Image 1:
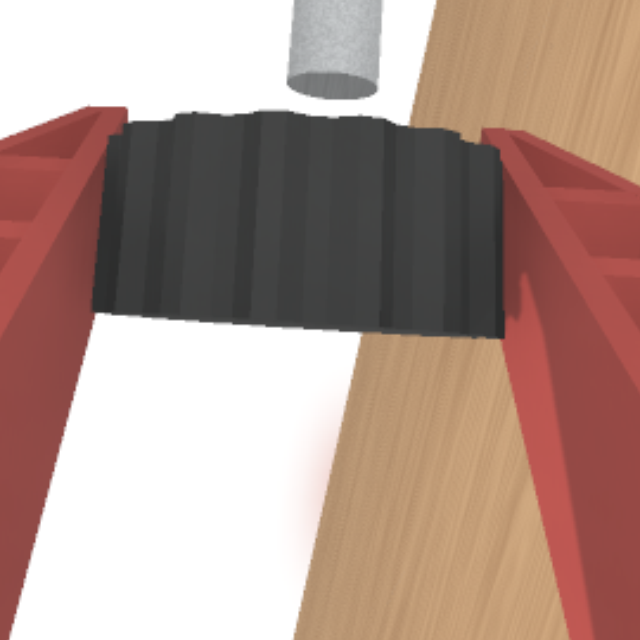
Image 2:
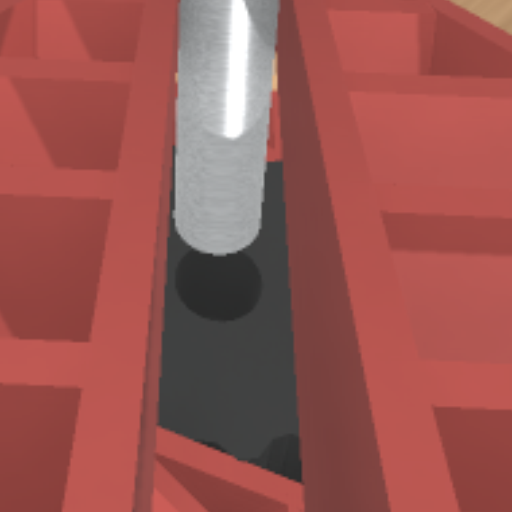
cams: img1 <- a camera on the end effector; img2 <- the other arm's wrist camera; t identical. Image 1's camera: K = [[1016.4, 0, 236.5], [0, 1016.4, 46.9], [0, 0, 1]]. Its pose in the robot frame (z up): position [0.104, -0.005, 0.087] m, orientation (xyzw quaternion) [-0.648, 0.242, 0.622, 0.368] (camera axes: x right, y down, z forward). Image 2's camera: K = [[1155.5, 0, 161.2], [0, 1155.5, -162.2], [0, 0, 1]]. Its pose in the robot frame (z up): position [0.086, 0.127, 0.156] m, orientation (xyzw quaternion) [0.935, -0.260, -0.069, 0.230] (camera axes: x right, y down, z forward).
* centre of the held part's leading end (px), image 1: (303, 153)
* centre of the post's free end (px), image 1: (332, 86)
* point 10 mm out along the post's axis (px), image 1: (323, 205)
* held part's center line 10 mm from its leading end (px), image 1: (297, 280)
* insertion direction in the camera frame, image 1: [0.10, -0.94, 0.33]
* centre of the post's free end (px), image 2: (217, 218)
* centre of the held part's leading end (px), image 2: (218, 281)
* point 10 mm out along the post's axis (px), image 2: (213, 290)
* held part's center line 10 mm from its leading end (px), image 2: (208, 345)
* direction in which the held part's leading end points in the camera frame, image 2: [0.07, -0.82, -0.57]
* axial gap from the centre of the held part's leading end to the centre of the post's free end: 6.0 mm
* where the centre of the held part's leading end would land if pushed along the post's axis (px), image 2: (221, 237)
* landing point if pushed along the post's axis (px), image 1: (308, 83)
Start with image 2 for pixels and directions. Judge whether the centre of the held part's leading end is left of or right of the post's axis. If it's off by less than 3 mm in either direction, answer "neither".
neither
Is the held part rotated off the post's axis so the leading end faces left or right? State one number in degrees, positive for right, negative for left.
3.5
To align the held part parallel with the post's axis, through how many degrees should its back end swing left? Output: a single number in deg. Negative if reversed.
-3.5
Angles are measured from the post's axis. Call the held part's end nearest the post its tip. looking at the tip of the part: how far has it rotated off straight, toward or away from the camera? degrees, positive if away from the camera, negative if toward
-1.8°
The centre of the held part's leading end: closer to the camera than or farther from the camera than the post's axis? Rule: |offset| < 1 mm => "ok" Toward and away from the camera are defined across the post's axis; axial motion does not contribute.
closer
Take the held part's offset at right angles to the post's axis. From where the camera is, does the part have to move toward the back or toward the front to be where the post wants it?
back
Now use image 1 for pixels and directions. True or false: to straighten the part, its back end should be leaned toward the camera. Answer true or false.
true
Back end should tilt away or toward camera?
toward
